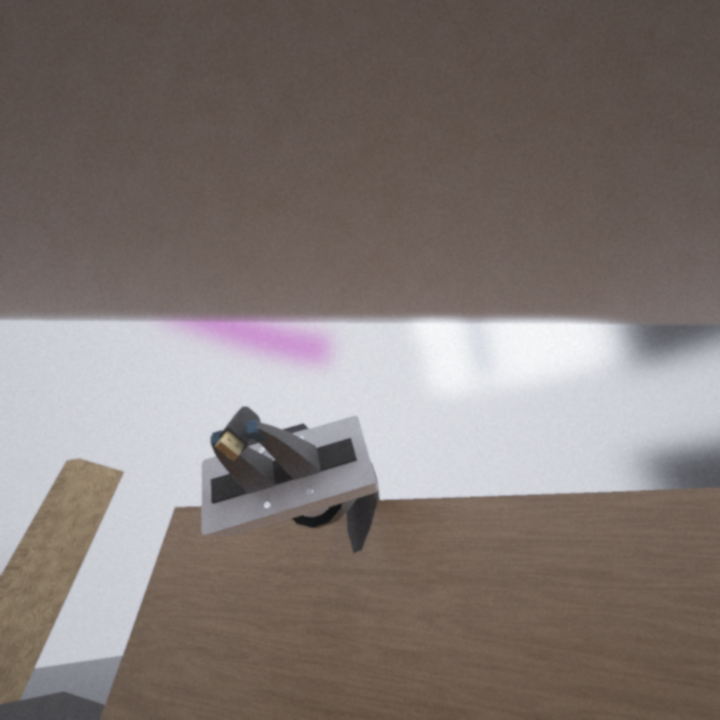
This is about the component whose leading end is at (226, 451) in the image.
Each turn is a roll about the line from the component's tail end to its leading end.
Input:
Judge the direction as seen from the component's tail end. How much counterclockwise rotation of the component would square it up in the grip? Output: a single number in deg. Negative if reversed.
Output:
29.5

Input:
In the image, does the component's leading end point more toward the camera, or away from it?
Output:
Toward

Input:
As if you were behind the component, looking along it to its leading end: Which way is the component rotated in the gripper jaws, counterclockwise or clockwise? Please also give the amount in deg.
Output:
Clockwise, 29.5 degrees

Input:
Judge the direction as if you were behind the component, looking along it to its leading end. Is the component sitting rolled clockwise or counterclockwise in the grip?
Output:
Clockwise

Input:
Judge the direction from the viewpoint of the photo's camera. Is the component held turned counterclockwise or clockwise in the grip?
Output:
Counterclockwise
